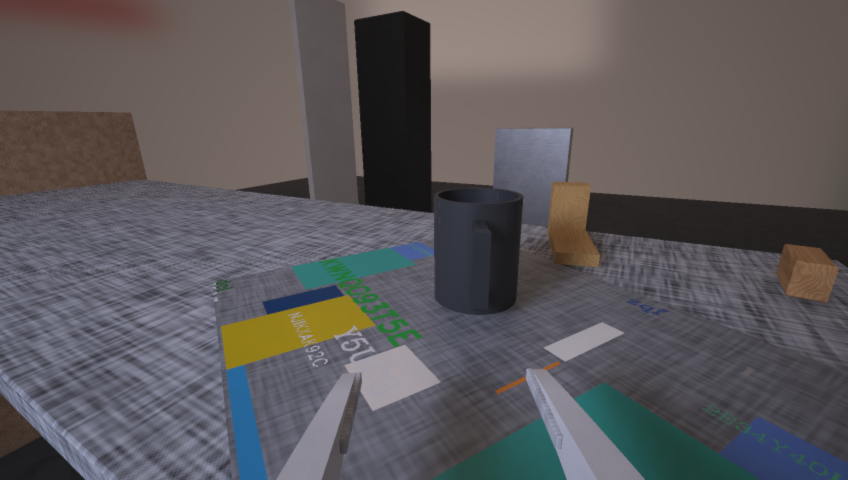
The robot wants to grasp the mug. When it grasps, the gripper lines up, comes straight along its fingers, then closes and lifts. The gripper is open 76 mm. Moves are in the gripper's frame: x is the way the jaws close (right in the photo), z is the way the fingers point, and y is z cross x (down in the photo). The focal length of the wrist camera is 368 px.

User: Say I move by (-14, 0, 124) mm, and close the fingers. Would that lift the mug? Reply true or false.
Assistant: false

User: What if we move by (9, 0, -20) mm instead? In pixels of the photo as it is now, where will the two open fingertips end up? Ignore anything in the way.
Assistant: (377, 408) and (562, 404)

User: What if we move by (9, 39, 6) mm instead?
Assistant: (386, 433) and (535, 430)
